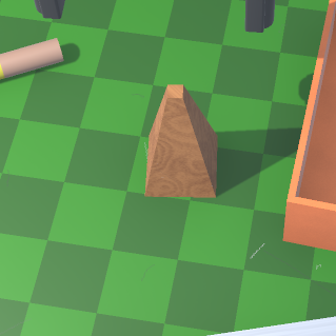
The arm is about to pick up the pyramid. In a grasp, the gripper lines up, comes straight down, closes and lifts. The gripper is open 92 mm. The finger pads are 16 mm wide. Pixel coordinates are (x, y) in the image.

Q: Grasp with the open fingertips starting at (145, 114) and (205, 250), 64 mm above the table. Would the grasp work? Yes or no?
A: No
